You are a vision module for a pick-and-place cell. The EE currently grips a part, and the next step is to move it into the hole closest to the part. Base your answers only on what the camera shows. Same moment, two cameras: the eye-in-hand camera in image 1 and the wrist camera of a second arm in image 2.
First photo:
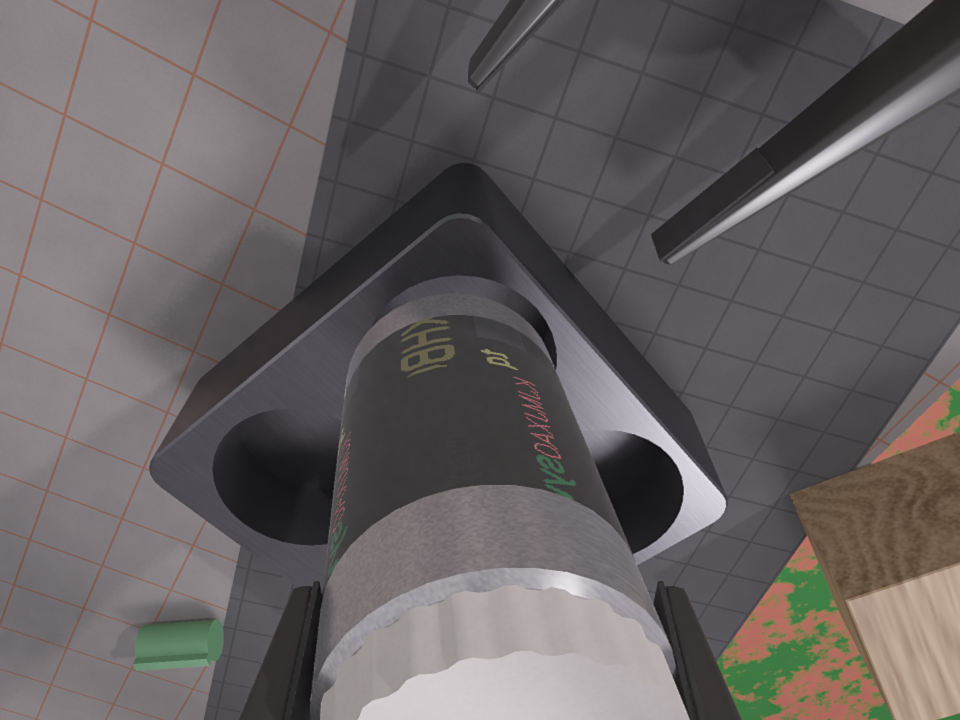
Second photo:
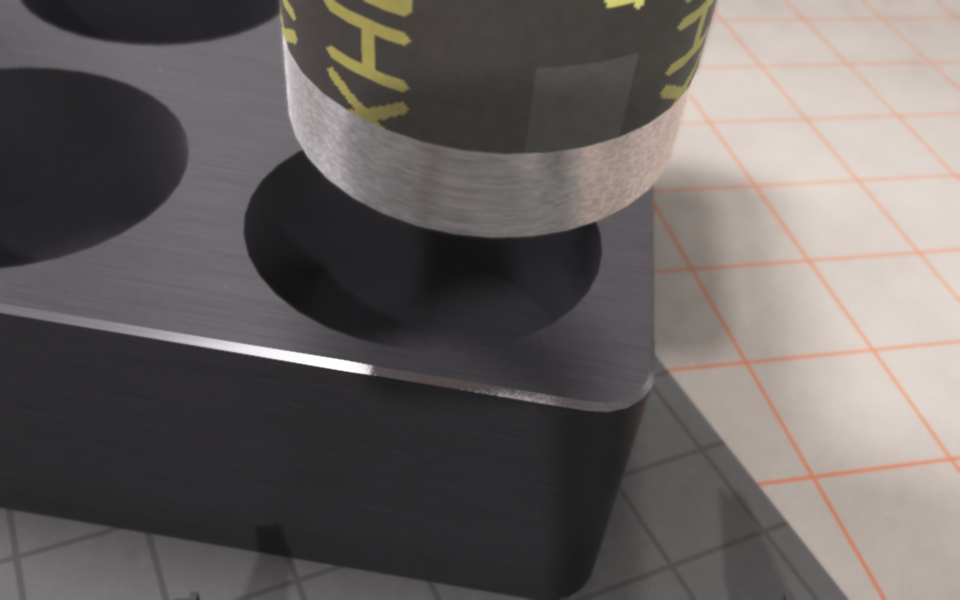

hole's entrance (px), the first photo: (460, 363)
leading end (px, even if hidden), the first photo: (450, 386)
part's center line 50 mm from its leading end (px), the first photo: (465, 490)
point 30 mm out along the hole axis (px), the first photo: (458, 416)
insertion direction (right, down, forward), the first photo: [0.00, -0.51, 0.86]
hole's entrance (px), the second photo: (426, 224)
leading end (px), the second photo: (483, 110)
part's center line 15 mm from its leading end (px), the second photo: (492, 26)
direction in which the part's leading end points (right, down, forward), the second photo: [-0.08, 0.66, 0.75]
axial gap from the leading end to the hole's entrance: 26.8 mm
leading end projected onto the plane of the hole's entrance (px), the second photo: (466, 244)
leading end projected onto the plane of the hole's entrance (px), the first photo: (453, 341)
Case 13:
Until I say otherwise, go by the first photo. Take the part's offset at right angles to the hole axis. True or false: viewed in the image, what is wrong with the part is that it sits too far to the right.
False
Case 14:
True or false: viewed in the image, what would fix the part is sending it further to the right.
True
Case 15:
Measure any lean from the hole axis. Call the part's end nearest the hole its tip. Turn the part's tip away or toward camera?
toward
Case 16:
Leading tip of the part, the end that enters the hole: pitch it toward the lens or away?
Toward the lens
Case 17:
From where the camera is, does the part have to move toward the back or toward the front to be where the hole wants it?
back
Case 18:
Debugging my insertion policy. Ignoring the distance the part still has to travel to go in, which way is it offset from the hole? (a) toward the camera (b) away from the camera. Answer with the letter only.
a
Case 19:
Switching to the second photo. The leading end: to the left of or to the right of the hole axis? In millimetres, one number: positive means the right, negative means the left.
7.4
